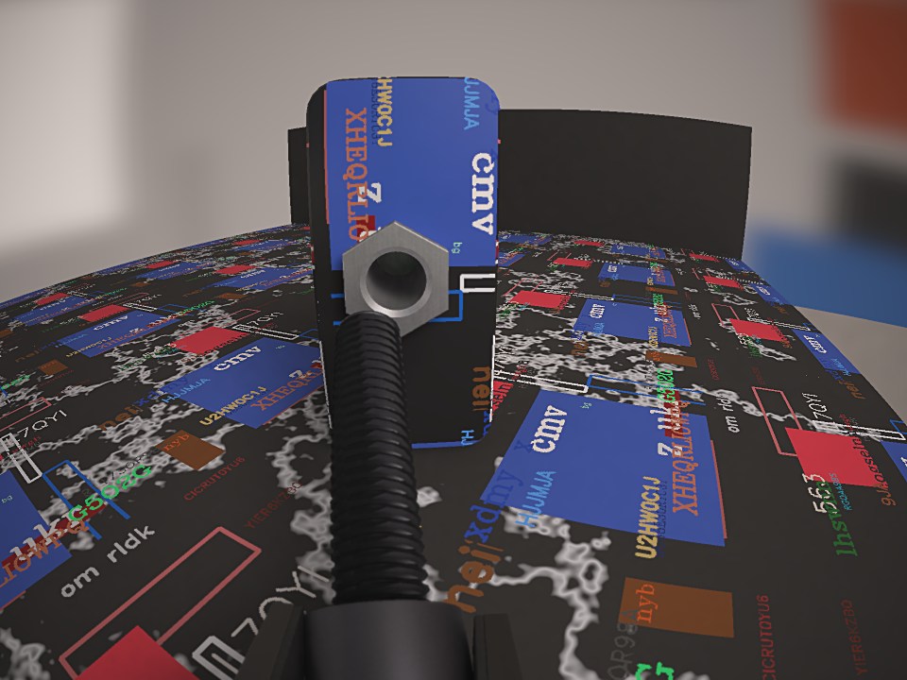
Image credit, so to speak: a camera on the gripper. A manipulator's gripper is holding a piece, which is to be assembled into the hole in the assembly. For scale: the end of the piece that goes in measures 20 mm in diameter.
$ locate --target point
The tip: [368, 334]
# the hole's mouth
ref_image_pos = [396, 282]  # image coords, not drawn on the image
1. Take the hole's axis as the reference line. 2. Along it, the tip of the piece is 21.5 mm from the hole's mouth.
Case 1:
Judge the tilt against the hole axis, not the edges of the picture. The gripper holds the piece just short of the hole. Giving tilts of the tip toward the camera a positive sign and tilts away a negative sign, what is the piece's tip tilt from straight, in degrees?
+21°
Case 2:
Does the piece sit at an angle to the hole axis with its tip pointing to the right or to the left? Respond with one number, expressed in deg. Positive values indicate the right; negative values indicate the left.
-7
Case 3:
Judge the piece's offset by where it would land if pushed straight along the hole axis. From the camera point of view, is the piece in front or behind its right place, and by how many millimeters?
Behind, 12.0 mm
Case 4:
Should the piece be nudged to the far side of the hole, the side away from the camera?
No
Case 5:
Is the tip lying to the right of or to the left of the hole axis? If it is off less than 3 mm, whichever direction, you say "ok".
left
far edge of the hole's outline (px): [391, 311]
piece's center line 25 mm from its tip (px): [369, 396]
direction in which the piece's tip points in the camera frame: [-0.15, -0.67, 0.73]
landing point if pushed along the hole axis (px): [372, 313]
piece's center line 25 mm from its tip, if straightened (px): [361, 367]
